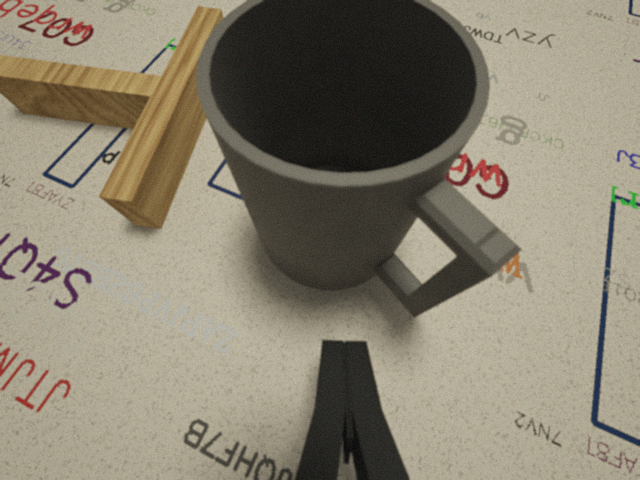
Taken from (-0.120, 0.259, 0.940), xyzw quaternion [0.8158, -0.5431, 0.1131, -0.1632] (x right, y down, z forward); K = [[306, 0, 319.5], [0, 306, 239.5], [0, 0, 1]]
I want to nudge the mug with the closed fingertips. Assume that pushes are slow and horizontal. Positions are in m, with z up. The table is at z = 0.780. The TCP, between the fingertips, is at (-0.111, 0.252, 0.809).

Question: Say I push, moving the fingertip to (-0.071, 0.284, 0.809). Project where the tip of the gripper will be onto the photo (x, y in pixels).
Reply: (308, 239)

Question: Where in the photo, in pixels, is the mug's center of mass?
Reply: (341, 188)

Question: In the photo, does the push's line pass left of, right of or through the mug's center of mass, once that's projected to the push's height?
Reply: Left of it

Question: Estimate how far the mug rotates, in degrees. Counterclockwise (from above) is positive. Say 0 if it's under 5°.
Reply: -13

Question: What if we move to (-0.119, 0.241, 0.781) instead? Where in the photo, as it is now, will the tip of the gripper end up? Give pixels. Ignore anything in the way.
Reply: (353, 382)

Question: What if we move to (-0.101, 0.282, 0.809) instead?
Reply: (284, 301)

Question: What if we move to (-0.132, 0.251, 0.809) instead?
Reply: (325, 410)
